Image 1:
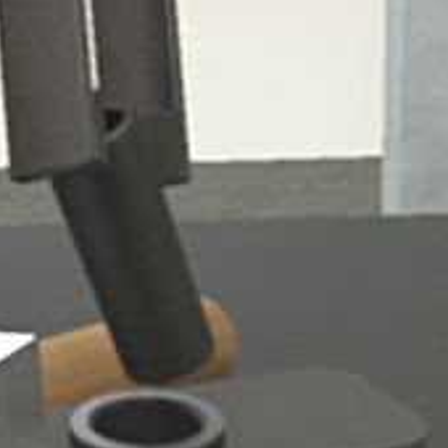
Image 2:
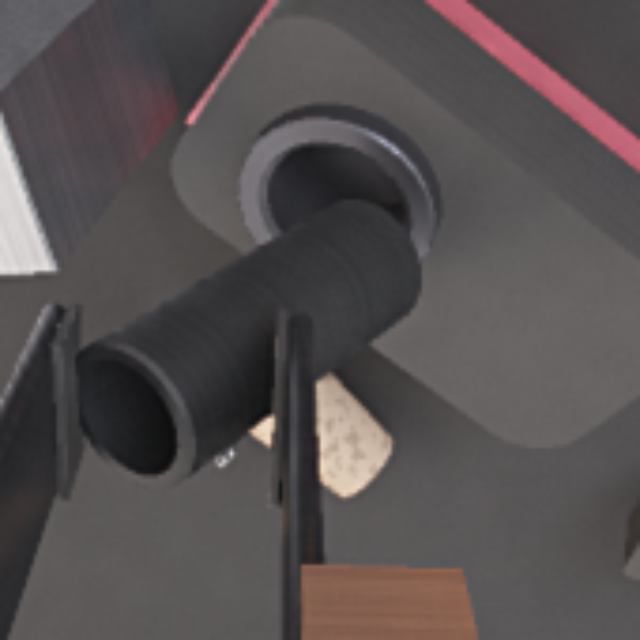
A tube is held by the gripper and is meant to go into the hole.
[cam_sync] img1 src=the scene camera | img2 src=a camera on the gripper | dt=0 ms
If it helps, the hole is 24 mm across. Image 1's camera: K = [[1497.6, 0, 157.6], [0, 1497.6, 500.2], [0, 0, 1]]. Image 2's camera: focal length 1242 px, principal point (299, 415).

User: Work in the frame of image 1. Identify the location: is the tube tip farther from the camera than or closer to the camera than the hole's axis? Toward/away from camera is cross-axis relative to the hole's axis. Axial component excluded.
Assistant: farther
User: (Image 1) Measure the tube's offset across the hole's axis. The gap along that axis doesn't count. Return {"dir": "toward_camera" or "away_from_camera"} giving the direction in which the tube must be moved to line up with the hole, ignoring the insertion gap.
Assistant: {"dir": "toward_camera"}
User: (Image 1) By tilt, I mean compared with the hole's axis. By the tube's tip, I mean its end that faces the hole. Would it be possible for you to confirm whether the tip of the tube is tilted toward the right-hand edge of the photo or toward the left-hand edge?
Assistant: It is tilted toward the right-hand edge.
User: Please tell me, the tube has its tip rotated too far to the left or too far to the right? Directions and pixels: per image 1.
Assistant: Too far to the right.
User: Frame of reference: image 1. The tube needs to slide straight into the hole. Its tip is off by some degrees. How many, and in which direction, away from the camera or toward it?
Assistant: 9 degrees, away from the camera.
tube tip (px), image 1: (169, 356)
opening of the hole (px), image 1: (147, 420)
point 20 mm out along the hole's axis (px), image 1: (147, 333)
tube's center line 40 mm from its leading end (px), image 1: (109, 194)
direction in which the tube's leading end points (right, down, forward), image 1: [0.30, 0.77, 0.57]
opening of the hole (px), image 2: (333, 212)
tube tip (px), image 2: (364, 264)
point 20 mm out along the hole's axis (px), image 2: (295, 285)
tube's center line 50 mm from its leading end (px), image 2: (152, 402)
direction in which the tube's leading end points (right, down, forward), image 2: [0.58, -0.44, 0.68]
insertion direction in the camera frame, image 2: [0.31, -0.67, 0.67]
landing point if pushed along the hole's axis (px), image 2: (384, 221)
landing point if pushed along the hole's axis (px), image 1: (168, 407)
